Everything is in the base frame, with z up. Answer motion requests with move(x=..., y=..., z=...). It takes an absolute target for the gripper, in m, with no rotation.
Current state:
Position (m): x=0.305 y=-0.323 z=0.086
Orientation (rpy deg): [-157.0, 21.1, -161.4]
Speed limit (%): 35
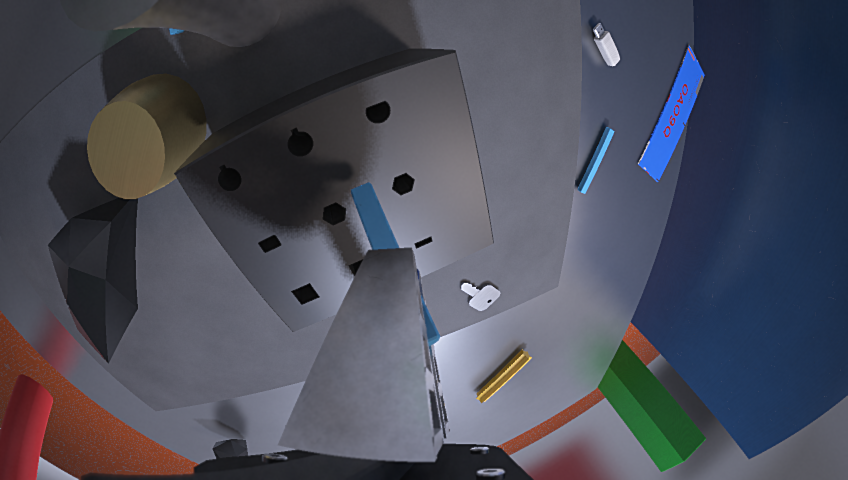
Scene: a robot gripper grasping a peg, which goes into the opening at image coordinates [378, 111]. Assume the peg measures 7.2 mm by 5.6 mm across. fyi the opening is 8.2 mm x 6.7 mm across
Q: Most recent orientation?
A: [-157.0, 21.1, -161.4]
